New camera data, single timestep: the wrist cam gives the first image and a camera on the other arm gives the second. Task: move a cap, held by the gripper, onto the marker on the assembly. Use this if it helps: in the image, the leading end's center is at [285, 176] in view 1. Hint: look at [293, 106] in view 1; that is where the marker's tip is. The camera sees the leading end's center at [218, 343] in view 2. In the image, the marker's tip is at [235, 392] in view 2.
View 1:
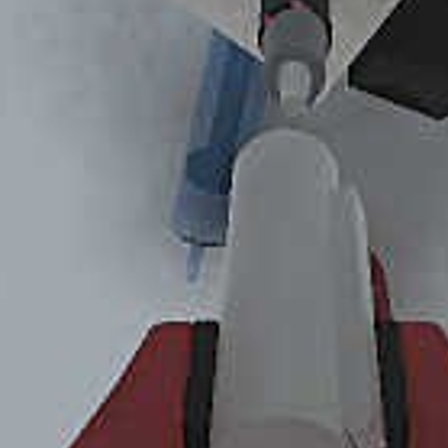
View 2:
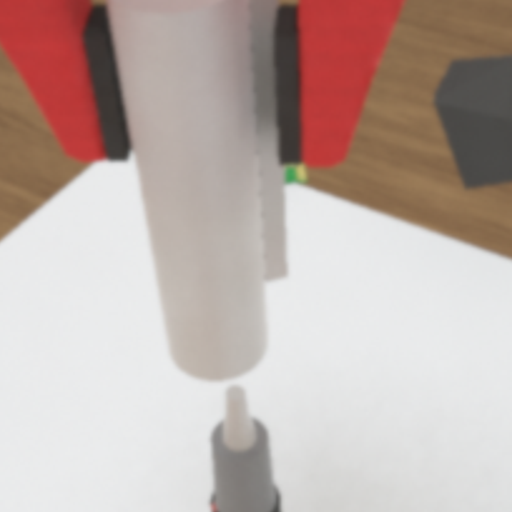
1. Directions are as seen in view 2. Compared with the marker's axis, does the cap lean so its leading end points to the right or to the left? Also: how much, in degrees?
0 deg
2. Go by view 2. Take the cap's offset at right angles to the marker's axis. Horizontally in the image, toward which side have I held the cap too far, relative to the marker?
The left.
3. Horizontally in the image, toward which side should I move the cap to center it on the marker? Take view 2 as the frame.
The right.
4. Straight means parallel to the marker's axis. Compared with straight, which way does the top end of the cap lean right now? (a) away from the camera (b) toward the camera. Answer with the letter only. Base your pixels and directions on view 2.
b
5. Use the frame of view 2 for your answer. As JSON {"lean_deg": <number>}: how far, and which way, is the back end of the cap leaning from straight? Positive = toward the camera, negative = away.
{"lean_deg": 4}
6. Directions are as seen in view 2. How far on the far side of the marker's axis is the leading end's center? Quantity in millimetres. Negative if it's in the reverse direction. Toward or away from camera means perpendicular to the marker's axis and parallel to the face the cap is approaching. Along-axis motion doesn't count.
-3
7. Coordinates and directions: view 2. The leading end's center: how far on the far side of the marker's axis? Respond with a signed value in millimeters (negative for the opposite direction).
-3
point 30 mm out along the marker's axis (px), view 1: [292, 227]
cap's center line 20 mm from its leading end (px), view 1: [284, 279]
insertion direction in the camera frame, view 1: [0.03, -0.58, 0.81]
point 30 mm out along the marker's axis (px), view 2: [217, 203]
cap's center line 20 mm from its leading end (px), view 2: [203, 214]
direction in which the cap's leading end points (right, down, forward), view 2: [0.07, 0.68, 0.73]
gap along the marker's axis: 12 mm
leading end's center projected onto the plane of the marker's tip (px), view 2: [225, 411]
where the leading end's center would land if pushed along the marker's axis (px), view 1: [286, 131]
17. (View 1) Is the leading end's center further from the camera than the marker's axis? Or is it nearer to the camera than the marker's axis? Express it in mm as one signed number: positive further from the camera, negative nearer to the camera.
3
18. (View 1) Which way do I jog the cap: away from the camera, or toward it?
toward
